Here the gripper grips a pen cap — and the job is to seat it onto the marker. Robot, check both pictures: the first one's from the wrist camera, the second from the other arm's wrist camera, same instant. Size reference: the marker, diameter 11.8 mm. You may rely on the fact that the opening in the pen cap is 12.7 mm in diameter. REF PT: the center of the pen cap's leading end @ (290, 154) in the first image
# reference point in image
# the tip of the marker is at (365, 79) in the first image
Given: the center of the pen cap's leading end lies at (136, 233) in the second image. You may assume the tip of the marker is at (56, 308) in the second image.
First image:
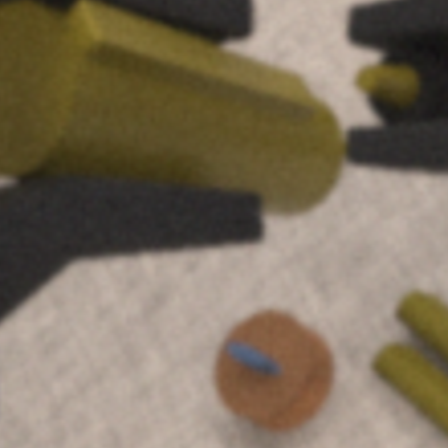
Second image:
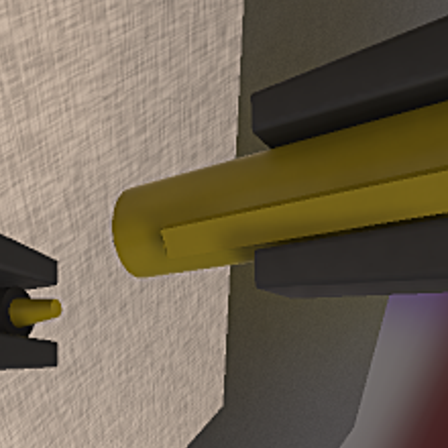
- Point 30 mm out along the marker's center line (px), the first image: (232, 44)
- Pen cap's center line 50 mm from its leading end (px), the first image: (13, 90)
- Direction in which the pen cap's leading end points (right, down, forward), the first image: [0.52, -0.02, 0.85]
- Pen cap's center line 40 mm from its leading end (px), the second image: (399, 178)
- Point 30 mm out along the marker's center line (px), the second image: (207, 287)
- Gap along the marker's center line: 17 mm
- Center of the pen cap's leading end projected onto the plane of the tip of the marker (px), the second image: (58, 250)
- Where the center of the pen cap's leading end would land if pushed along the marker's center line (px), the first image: (359, 164)
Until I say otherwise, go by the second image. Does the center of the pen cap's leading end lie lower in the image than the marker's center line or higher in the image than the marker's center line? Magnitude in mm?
Higher, 11 mm
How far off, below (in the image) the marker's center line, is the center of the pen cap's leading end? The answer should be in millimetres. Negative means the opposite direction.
-11
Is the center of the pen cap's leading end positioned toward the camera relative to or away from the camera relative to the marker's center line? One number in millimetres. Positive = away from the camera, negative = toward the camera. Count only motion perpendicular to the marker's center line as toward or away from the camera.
4
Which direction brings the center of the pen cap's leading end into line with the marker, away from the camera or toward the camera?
Toward
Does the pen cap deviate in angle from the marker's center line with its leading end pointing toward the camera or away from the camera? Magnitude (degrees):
Away, 5 degrees
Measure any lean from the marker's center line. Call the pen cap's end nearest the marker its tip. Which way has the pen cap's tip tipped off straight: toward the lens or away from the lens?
Away from the lens, by 5°.
